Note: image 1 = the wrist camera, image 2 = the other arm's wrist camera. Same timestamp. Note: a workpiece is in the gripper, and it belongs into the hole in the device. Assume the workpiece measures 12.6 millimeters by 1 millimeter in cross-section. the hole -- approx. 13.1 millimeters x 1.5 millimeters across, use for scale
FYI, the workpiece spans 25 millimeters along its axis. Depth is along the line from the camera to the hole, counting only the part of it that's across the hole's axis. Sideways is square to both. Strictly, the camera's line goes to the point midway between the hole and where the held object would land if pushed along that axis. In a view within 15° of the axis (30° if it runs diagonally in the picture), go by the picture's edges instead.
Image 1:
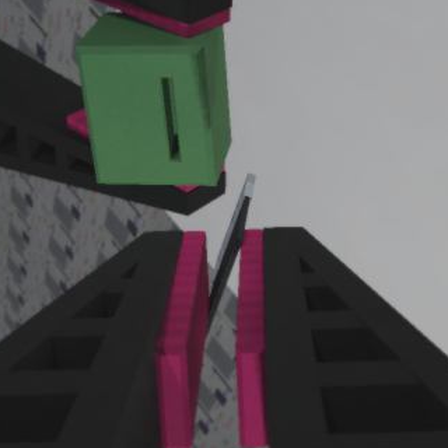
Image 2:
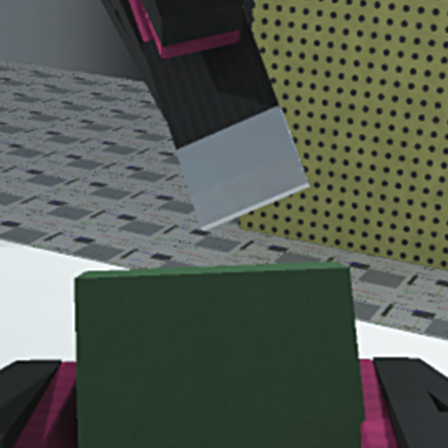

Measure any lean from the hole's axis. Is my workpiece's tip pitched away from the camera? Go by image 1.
Yes.

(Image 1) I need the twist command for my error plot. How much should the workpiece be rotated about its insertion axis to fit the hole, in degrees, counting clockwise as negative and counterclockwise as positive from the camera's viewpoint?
21°

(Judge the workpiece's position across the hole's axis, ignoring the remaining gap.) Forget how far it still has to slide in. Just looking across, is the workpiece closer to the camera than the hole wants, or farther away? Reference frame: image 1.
farther away

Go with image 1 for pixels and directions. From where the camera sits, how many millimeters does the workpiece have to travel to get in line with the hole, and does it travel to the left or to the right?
13.5 mm, to the left

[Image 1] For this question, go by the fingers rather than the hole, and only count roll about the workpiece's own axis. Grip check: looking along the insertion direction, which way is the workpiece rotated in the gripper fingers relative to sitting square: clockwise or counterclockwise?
Clockwise
